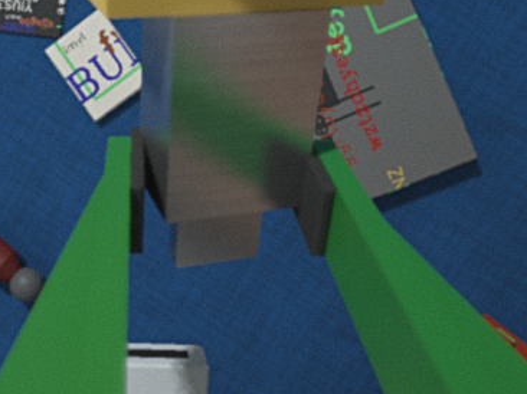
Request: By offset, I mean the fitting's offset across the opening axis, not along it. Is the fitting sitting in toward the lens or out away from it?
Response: in
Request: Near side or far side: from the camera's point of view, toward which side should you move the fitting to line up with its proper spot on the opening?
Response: Far side
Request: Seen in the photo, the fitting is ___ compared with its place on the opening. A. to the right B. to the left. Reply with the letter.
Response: A
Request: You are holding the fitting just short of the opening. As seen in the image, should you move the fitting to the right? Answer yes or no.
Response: No
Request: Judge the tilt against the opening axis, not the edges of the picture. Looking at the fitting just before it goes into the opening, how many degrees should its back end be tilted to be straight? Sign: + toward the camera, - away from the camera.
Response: -21°
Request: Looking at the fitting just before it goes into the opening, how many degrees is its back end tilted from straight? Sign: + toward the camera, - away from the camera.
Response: +21°
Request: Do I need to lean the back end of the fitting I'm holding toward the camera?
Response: No.
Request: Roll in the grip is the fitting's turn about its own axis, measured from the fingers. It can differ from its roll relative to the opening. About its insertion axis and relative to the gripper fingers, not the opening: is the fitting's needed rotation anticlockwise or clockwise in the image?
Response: clockwise
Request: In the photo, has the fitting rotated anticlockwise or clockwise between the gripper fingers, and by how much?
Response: It has rotated 15° anticlockwise between the fingers.
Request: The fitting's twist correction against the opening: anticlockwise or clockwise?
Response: The twist correction is clockwise.
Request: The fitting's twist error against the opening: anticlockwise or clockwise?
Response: The twist error is anticlockwise.
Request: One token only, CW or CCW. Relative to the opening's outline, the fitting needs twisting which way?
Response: CW
